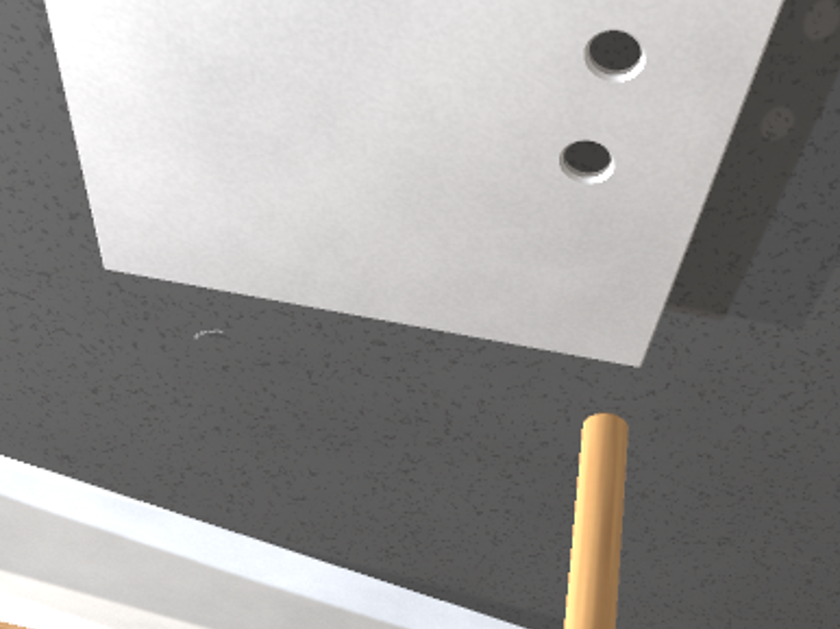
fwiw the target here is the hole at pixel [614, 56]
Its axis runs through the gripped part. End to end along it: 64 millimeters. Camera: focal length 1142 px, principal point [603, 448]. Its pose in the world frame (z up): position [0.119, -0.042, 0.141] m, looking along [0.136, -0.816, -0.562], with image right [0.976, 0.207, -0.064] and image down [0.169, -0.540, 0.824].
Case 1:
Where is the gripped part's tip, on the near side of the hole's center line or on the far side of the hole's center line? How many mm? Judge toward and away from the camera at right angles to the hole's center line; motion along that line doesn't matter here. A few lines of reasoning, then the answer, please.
Tip at [606, 421], hole at [614, 56]
Gap along the axis ≈ 43.2 mm
Pushed straight in, it lands at [625, 171]
Its miss has a component of 113.8 px to the far side
Scale that way ≈ 6.01 px/mm
Offset = 113.8 / 6.01 = 18.9 mm
Answer: 18.9 mm to the far side
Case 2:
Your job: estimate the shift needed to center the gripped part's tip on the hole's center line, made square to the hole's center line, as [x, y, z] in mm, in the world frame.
[-5.6, 18.3, 0.0]
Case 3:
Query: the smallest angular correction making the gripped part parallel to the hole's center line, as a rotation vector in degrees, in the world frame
[0, 0, 0]
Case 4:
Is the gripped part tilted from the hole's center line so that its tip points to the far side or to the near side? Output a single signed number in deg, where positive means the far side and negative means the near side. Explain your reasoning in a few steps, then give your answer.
If it were straight, the gripped part would be seen about 54° from end-on
It's seen about 54° from end-on
Its rear end leans 54 - 54 = 0°
Answer: 0
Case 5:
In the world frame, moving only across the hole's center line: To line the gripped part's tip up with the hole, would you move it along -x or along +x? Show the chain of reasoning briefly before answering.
Move right ≈ -2.7 mm, along [0.99, 0.15, 0.00]
Move to the far side ≈ -18.9 mm, along [0.15, -0.99, 0.00]
x: -2.7 × 0.99 + -18.9 × 0.15 = -5.5 mm
Answer: -x
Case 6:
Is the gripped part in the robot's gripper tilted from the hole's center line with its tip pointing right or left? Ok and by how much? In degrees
0 degrees
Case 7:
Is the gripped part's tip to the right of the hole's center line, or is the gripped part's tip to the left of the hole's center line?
Right
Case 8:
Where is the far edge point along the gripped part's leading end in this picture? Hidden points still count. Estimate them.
[605, 430]
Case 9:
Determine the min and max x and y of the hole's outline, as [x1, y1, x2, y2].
[588, 33, 641, 78]
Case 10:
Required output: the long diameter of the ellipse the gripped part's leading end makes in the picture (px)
31
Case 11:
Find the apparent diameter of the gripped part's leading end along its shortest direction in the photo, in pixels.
18
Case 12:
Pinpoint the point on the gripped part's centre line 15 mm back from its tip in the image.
[597, 530]
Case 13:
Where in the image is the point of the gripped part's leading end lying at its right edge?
[621, 422]
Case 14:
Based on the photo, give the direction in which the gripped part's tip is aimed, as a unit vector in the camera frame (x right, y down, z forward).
[0.06, -0.82, 0.56]
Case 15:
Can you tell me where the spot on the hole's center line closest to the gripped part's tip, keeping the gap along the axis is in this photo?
[590, 315]
